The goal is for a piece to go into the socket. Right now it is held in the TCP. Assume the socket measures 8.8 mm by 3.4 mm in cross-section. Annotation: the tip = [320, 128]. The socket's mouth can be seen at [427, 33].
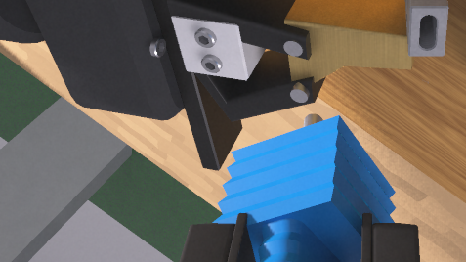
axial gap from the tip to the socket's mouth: 23.2 mm
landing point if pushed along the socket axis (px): [329, 46]

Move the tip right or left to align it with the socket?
right

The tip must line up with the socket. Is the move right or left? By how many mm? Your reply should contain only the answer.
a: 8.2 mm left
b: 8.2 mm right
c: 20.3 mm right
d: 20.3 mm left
c

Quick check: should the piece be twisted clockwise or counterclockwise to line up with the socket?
clockwise

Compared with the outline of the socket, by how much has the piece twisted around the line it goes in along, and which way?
Anticlockwise, 25°.

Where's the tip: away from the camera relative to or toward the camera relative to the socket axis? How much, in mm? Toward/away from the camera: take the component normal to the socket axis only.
3.7 mm away

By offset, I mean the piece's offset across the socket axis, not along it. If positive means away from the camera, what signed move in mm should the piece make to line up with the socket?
-3.7 mm

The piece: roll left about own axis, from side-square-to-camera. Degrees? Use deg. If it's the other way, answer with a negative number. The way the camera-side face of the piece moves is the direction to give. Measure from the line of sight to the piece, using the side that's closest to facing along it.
33

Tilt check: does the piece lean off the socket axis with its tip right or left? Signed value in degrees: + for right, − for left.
0

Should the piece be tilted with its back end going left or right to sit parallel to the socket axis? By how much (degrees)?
0°
